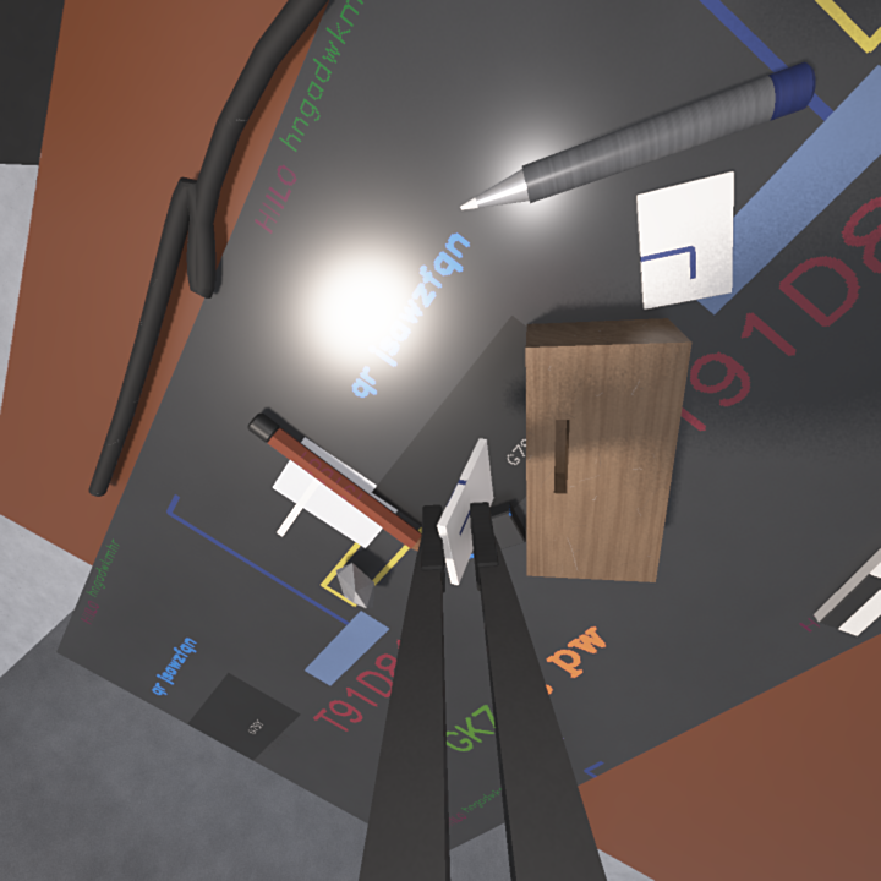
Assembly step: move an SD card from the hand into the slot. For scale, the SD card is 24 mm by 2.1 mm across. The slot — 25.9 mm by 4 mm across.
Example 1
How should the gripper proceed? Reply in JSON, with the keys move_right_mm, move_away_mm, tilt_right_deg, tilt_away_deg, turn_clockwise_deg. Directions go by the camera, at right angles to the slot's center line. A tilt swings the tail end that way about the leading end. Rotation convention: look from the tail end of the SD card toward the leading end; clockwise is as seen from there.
{"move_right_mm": 21.9, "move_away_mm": 1.4, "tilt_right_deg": 13, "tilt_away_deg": -15, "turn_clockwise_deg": 0}
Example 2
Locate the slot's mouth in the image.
(561, 457)
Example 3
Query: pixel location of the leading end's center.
(487, 469)
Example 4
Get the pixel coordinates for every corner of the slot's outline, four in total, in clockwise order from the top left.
(555, 419), (569, 419), (566, 493), (553, 493)
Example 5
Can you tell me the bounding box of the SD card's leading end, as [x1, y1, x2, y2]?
[479, 437, 493, 497]
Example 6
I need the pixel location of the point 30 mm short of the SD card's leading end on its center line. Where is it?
(451, 551)
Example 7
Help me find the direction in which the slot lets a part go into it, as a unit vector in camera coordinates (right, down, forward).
[0.17, -0.46, 0.87]
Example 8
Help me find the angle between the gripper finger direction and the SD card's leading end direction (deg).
25.9 degrees
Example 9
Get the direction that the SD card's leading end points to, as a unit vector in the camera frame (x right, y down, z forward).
[0.37, -0.65, 0.67]
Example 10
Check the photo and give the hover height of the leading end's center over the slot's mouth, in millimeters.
11 mm
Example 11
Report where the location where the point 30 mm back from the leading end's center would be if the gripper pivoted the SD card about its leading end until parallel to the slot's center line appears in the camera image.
(476, 533)
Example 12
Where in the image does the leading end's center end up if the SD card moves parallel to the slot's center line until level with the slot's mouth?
(489, 451)
